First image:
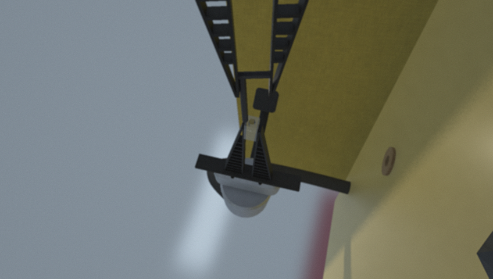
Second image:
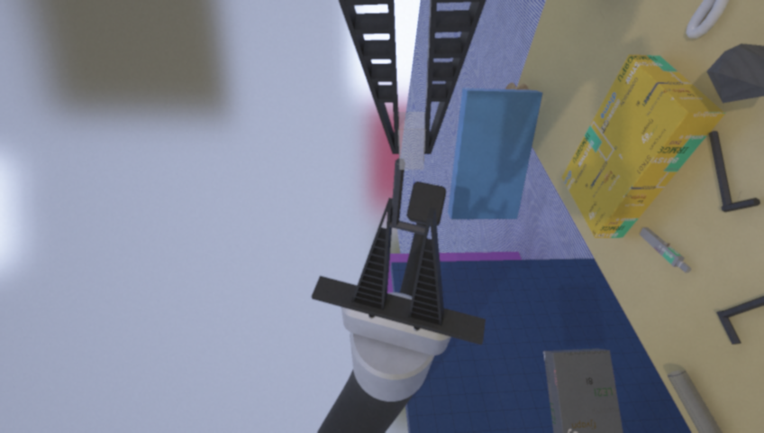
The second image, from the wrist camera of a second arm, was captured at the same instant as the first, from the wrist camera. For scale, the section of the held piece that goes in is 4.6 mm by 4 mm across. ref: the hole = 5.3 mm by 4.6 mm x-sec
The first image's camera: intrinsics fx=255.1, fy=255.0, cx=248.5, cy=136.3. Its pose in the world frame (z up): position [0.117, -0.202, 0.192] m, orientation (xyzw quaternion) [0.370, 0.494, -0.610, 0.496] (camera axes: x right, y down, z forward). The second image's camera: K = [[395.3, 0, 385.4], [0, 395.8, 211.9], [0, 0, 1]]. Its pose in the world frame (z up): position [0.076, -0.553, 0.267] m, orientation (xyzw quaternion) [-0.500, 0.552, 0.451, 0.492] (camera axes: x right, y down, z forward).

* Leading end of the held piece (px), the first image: (245, 120)
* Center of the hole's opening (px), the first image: (252, 121)
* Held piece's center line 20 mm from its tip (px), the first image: (244, 103)
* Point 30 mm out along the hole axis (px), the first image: (253, 99)
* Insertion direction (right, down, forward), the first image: [-0.03, 0.42, 0.91]
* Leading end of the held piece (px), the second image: (400, 161)
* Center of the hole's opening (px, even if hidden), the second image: (411, 160)
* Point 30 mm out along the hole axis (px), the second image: (411, 199)
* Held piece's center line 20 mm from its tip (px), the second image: (397, 191)
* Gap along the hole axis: 1.2 mm
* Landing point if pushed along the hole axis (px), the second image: (400, 159)
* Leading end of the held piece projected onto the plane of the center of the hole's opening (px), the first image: (245, 121)

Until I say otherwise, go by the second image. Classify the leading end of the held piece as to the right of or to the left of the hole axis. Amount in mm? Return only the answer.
Left, 5.0 mm

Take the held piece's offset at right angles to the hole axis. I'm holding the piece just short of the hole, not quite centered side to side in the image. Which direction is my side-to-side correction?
Rightward.

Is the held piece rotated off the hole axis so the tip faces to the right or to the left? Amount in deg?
Right, 5°

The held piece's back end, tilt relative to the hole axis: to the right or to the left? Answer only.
Left

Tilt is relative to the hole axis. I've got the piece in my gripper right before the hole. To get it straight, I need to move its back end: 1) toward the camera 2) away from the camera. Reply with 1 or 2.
2

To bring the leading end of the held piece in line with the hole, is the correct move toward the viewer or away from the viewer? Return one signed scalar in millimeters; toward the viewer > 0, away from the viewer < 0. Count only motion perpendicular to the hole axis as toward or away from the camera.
1.0

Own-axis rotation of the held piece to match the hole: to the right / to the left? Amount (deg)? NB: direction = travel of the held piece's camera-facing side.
Can't tell exactly from this view: somewhere between 10° left and 18° right. I'd look again from closer, or from another side.
